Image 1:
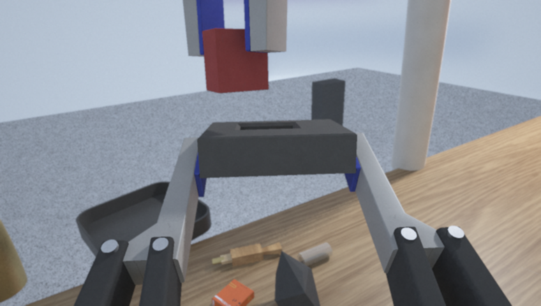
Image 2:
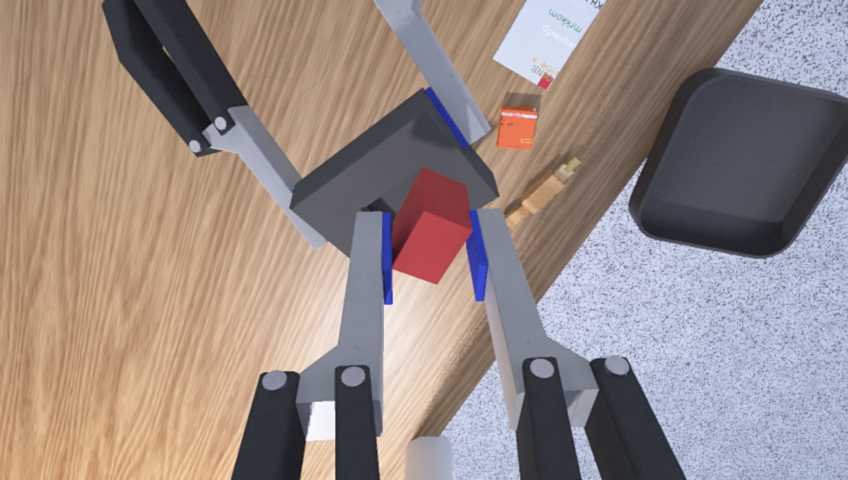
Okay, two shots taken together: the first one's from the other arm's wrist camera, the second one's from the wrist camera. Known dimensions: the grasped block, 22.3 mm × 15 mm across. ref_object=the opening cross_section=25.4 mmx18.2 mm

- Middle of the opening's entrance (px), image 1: (267, 125)
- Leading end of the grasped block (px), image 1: (237, 90)
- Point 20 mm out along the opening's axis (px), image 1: (266, 81)
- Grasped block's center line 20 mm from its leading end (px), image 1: (234, 40)
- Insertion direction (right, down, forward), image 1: [0.02, 0.97, 0.23]
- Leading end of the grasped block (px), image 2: (428, 203)
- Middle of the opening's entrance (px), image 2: (409, 206)
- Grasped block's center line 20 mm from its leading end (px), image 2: (430, 241)
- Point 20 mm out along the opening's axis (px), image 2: (411, 242)
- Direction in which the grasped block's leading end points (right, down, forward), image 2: [-0.02, -0.60, 0.80]
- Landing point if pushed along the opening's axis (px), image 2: (425, 175)
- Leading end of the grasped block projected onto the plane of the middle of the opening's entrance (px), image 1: (238, 128)

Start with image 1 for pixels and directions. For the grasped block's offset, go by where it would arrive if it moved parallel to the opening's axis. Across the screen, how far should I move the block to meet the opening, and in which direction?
12.7 mm to the right

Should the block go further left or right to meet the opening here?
right

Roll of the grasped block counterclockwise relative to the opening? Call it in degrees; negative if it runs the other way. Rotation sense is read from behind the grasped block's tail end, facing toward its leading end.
27

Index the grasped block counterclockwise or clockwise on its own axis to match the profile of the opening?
Clockwise

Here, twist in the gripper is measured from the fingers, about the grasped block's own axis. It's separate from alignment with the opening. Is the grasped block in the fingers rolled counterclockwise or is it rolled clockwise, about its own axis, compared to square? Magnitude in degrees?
Clockwise, 26°

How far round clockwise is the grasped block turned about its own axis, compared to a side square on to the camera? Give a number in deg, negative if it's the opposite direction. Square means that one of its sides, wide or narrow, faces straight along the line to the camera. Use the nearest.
-24

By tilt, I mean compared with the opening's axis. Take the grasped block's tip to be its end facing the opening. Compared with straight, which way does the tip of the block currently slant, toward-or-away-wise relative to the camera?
Away from the camera

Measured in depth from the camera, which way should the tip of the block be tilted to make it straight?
Toward the camera

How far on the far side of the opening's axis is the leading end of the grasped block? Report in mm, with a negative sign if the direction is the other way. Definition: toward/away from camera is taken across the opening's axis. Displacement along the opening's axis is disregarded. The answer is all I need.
-6.8

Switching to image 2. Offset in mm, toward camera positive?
12.8 mm
